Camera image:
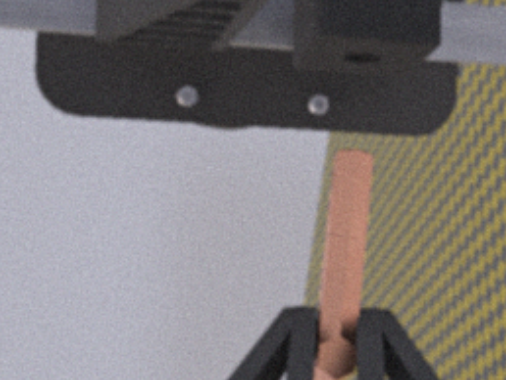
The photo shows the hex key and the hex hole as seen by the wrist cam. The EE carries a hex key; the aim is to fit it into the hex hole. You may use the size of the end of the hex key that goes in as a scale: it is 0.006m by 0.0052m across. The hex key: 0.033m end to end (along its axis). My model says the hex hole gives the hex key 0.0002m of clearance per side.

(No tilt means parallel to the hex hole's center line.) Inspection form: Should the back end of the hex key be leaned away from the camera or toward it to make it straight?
The back end should be leaned 12° away from the camera.
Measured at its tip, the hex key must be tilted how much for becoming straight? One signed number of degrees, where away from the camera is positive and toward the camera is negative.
-12°
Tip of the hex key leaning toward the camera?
No
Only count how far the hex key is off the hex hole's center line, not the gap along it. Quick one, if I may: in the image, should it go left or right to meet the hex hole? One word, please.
right
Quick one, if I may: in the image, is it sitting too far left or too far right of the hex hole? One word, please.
left
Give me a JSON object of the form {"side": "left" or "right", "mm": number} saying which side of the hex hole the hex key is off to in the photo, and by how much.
{"side": "left", "mm": 1.2}
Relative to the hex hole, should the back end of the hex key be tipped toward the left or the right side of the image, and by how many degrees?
Toward the right side, 4 degrees
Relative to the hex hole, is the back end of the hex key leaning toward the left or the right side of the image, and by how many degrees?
Toward the left side, 4 degrees
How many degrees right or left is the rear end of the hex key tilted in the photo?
4° left.
